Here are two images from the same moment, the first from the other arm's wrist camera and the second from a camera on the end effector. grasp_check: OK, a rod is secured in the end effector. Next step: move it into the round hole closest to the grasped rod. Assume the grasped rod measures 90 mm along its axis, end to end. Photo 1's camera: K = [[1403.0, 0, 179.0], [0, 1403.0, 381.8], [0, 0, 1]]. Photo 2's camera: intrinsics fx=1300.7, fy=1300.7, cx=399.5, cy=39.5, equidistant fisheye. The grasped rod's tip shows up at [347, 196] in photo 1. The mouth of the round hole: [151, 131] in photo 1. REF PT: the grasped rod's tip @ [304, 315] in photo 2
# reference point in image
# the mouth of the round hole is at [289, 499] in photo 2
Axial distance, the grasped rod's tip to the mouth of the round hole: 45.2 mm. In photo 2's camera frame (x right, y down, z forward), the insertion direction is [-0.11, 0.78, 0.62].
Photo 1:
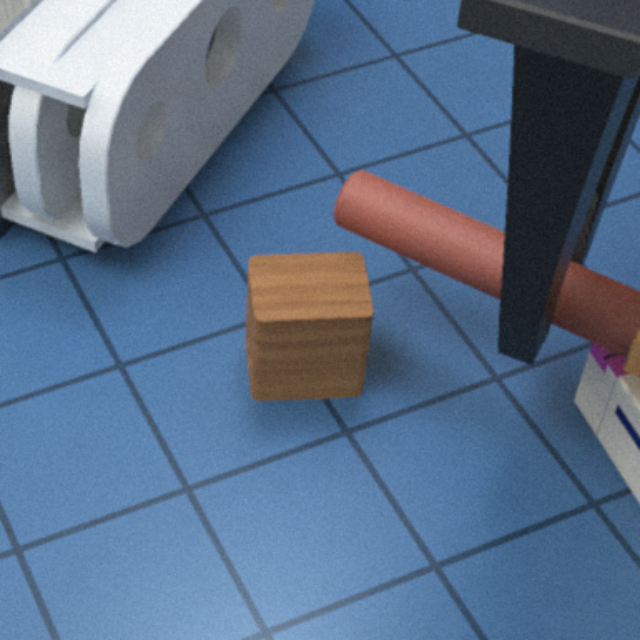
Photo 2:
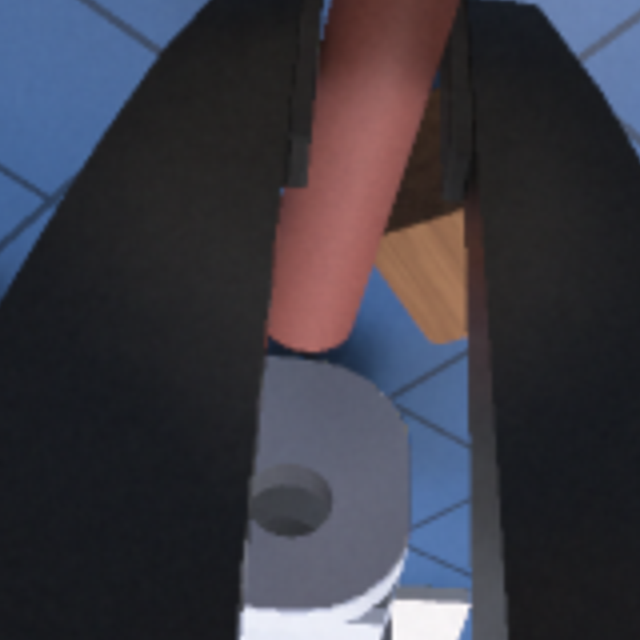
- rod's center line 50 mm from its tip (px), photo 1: [576, 299]
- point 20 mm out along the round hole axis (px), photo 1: [235, 160]
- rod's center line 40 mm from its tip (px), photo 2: [372, 76]
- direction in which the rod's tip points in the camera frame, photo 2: [-0.23, 0.76, 0.61]
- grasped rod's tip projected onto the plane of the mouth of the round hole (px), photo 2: [287, 500]
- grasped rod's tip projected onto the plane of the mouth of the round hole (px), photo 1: [152, 129]
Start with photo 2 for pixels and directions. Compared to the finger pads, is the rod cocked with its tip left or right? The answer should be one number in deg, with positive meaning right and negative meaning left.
-7
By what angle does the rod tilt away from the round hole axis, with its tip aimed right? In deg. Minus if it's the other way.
-7
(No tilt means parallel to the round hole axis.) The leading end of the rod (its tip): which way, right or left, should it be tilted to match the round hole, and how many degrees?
Right, 7°
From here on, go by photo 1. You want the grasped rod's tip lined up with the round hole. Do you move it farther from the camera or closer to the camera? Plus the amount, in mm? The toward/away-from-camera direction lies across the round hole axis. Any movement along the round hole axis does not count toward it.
0 mm
